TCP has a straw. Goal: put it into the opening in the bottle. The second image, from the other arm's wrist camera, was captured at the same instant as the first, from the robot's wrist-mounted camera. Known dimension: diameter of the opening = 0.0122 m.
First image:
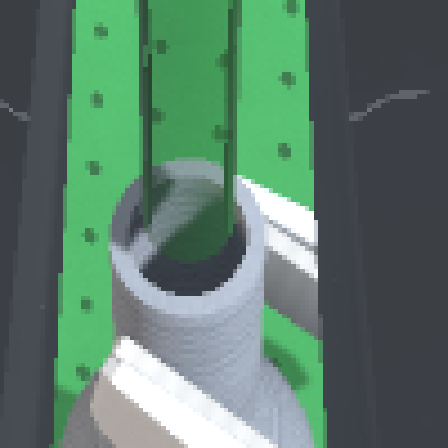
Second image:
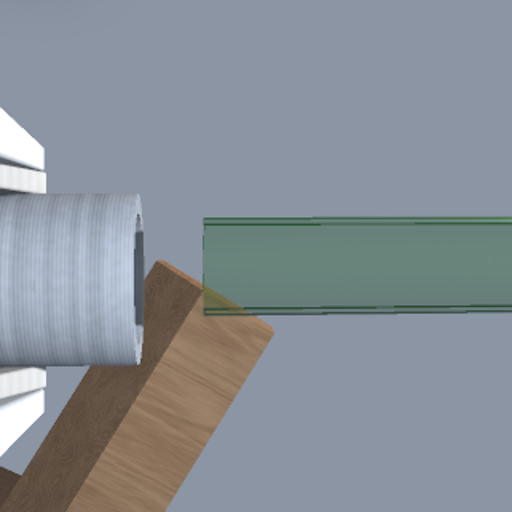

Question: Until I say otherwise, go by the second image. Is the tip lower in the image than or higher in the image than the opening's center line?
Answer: Higher
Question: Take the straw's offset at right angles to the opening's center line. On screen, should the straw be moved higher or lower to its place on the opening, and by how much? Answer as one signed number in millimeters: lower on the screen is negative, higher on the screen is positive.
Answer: -1.1 mm
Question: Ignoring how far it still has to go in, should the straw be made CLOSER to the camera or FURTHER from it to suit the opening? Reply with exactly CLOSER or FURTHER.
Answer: FURTHER
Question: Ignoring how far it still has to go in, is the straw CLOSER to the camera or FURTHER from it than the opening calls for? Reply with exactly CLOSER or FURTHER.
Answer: CLOSER
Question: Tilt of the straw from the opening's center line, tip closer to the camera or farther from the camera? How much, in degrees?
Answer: 0°
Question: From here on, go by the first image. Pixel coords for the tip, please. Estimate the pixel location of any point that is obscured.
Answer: (188, 215)
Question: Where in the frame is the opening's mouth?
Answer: (188, 234)
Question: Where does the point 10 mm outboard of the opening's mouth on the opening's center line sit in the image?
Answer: (188, 179)
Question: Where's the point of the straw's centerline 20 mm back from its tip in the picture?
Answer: (189, 97)
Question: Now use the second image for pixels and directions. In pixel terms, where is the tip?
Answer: (204, 266)
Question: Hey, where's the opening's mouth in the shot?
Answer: (138, 279)
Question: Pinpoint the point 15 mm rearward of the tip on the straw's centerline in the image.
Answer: (365, 265)
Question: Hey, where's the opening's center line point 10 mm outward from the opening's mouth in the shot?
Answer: (247, 278)
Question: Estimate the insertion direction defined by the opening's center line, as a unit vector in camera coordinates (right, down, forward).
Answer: [-0.99, 0.00, -0.14]
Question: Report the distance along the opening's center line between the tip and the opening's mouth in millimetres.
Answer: 6.0 mm
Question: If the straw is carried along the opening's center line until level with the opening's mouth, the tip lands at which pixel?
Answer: (138, 267)
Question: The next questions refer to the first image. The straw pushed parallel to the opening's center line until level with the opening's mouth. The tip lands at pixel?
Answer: (188, 247)
